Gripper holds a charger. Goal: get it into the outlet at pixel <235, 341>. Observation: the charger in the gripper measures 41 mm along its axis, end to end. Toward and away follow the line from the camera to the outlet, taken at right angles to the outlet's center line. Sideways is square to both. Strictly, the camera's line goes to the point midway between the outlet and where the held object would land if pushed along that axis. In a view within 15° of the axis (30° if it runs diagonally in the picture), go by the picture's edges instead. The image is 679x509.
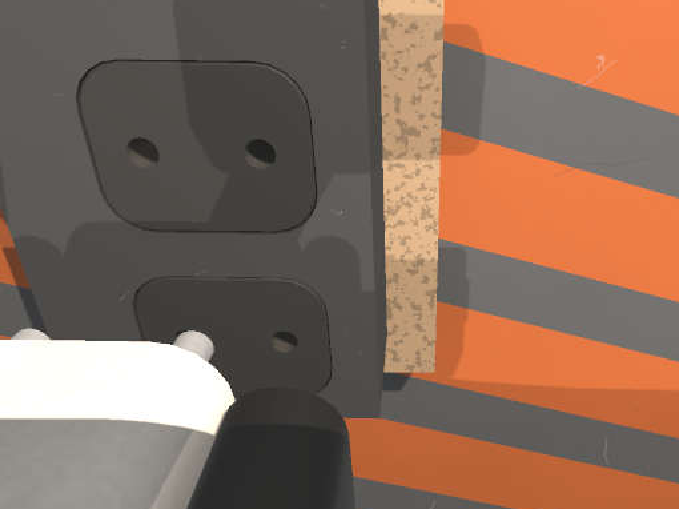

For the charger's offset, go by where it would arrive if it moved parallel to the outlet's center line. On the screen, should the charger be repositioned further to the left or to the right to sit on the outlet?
It should be repositioned further to the right.

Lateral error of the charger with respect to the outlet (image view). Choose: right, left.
Left

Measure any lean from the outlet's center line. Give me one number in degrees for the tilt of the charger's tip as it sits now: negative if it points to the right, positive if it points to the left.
-2.1°

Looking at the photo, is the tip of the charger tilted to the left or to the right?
To the right.

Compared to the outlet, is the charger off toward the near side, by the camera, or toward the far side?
Toward the near side, 23.9 mm.
